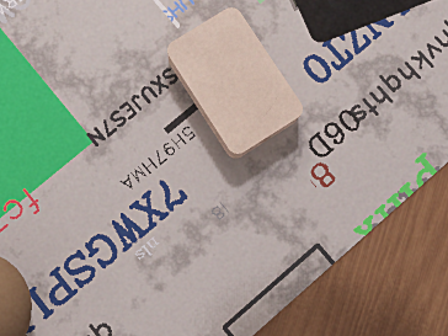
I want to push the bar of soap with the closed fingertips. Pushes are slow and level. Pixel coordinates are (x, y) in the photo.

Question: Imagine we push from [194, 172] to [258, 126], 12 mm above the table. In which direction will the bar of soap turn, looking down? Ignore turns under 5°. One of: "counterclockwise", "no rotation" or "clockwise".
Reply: counterclockwise

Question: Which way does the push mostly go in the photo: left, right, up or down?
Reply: right
